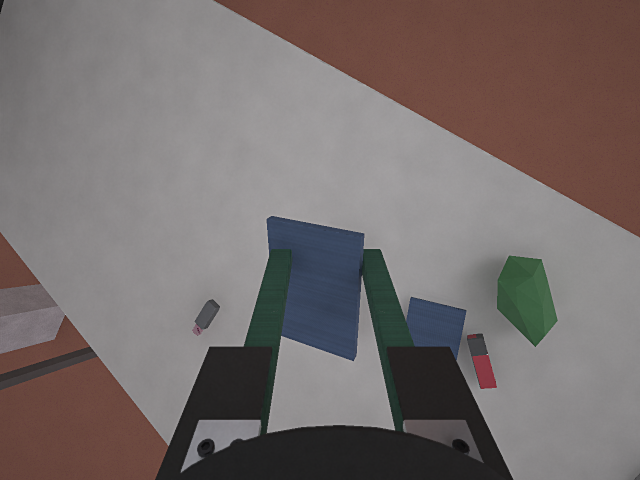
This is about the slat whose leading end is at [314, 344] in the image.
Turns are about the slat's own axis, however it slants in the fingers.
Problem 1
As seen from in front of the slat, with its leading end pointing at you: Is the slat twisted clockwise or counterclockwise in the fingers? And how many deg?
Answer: counterclockwise, 26°
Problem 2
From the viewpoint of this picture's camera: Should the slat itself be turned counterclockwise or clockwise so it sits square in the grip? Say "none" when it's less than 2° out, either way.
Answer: counterclockwise
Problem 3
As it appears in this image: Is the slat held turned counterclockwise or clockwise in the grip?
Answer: clockwise
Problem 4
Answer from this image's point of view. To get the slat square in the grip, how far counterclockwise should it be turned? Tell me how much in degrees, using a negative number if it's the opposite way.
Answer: 26
